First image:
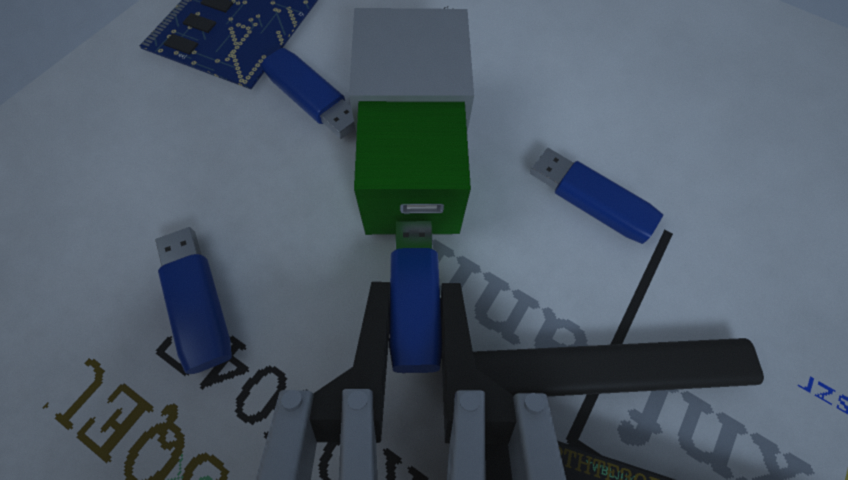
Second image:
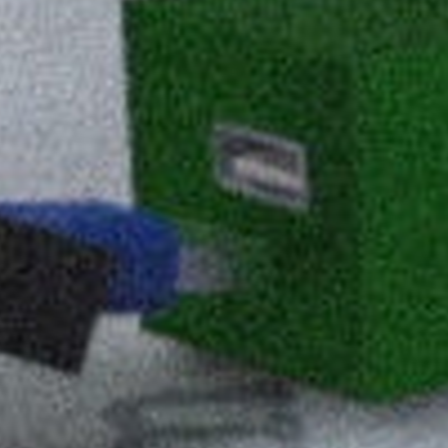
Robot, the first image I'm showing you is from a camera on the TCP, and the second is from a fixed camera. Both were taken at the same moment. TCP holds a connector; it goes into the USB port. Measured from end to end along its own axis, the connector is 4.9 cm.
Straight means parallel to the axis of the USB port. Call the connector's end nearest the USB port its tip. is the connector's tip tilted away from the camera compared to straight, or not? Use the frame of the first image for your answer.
yes
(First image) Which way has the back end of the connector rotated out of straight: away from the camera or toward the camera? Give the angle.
Toward the camera, 10°
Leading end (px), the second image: [235, 254]
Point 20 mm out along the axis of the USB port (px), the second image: [83, 203]
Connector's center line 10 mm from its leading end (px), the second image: [148, 256]
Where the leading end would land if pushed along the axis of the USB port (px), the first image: [413, 220]
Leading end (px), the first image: [413, 224]
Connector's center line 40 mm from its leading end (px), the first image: [415, 337]
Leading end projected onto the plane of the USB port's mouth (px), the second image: [247, 251]
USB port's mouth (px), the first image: [422, 208]
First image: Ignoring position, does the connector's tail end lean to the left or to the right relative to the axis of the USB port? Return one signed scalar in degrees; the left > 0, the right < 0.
0
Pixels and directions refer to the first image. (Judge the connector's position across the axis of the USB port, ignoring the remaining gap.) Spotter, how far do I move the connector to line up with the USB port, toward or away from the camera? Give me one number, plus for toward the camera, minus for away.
+8.8 mm
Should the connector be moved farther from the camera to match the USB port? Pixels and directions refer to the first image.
No
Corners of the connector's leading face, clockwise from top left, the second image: [197, 218], [277, 243], [273, 290], [193, 265]
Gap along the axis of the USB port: 1.4 mm
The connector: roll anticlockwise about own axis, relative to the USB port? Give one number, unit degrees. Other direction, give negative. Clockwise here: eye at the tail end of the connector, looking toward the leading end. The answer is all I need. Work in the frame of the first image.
0
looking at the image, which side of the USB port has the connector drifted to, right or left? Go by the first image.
left
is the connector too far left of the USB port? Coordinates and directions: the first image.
yes
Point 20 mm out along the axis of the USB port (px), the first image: [423, 267]
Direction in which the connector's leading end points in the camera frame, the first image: [-0.03, -0.85, 0.53]
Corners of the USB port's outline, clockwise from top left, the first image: [402, 205], [441, 204], [440, 212], [402, 212]
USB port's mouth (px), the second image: [260, 165]
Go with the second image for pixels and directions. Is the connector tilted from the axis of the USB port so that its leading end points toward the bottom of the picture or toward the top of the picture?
Down
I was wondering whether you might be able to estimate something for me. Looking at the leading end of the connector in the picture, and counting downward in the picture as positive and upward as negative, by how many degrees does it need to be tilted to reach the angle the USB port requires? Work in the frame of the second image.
-9°
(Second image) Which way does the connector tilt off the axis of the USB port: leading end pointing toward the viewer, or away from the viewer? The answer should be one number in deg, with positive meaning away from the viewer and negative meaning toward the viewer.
3
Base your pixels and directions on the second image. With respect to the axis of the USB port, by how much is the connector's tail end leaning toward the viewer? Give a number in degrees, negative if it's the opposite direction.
3
